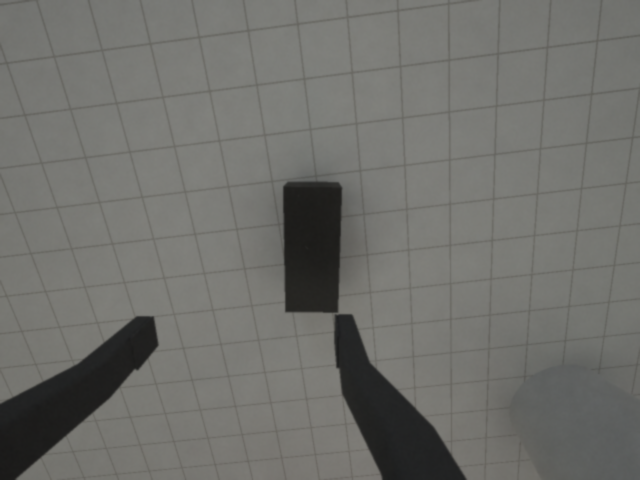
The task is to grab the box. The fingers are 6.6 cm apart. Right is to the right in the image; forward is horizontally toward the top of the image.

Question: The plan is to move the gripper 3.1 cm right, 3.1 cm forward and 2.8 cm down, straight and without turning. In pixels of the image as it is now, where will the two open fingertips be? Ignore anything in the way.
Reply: [251, 230] and [404, 229]

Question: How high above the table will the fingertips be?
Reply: 3.2 cm

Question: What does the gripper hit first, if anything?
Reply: Nothing

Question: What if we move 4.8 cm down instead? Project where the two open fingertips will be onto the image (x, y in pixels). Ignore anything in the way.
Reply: [202, 280] and [329, 279]

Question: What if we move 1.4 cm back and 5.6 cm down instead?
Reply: [209, 298] and [328, 297]

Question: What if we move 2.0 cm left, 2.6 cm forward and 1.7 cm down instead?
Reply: [119, 249] and [284, 248]
